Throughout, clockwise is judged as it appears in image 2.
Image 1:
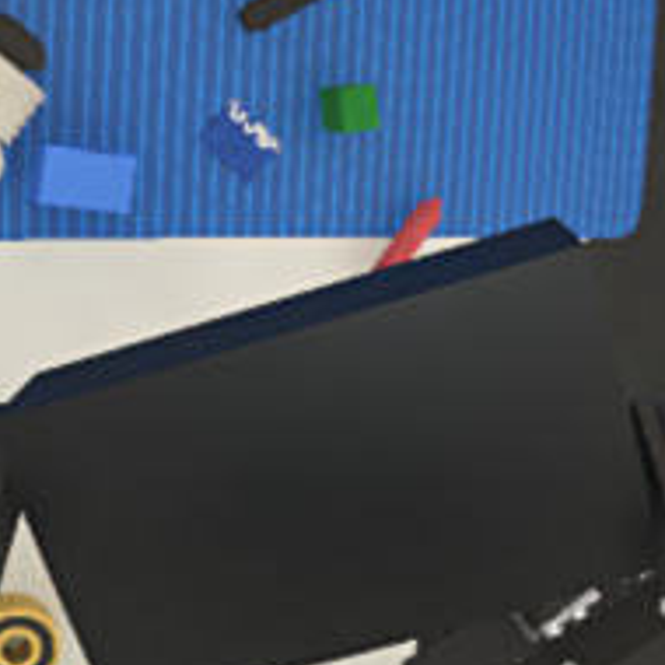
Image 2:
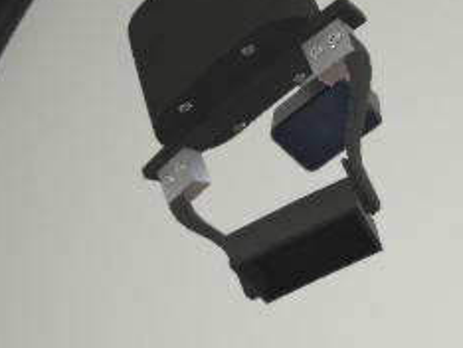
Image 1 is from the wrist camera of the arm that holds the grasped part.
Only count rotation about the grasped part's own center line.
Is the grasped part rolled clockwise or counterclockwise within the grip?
Clockwise
